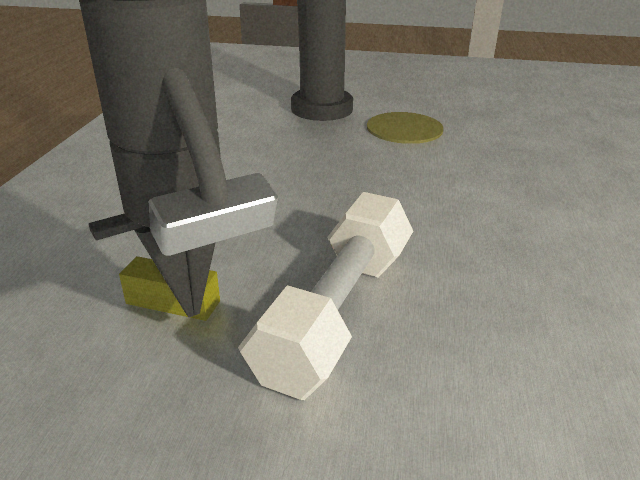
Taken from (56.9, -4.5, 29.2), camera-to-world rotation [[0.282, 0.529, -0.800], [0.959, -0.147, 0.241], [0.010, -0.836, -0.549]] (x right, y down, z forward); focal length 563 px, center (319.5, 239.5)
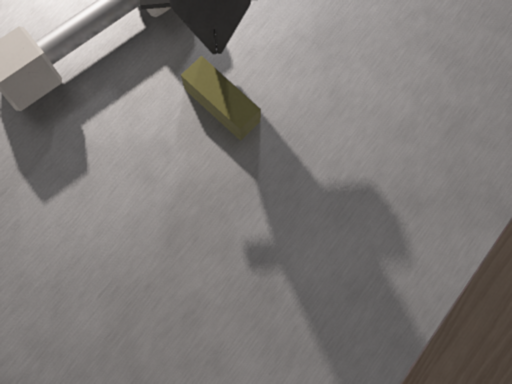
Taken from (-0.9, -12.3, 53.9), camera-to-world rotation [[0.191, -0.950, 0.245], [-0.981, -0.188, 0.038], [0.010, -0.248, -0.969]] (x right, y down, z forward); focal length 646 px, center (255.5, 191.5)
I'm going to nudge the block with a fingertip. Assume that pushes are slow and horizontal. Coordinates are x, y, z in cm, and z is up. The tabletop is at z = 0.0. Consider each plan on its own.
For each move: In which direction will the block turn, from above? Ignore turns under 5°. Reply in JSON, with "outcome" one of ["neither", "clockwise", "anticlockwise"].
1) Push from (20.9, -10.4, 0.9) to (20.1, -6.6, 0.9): {"outcome": "clockwise"}
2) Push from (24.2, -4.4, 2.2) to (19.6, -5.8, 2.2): {"outcome": "anticlockwise"}
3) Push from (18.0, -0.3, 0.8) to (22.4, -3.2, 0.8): {"outcome": "clockwise"}
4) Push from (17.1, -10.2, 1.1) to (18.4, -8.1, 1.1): {"outcome": "neither"}
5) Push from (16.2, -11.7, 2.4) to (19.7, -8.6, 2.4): {"outcome": "anticlockwise"}
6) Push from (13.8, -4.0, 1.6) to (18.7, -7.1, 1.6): {"outcome": "anticlockwise"}
